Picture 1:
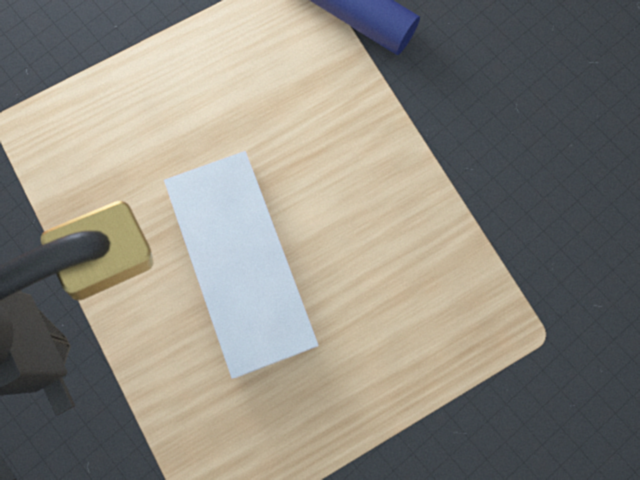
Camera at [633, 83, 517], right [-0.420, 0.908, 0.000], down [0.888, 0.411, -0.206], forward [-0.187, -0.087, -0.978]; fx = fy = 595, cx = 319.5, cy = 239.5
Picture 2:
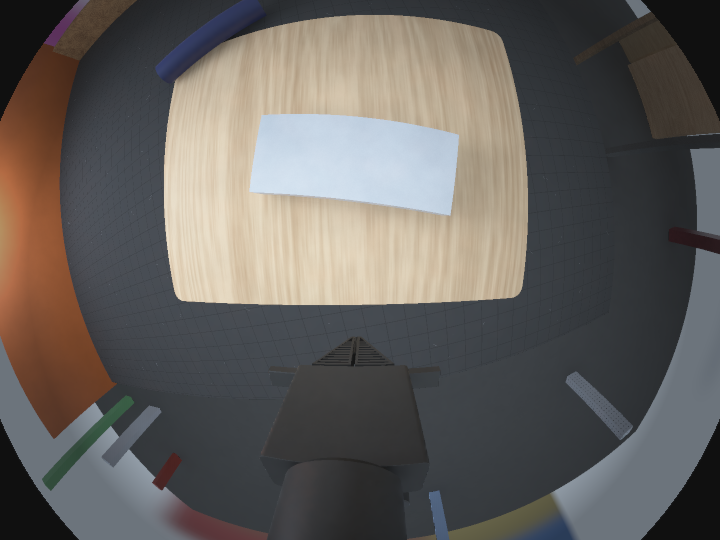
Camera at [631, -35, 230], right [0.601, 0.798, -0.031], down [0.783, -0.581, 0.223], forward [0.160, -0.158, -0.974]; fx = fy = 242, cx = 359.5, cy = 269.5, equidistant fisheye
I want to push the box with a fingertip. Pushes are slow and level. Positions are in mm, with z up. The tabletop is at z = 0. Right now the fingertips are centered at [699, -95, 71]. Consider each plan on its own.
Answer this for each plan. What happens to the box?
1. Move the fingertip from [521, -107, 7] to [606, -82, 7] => It slides, and turns counterclockwise by about 35° (seen from above).
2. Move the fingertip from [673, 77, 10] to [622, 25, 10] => It slides along with almost no turn.
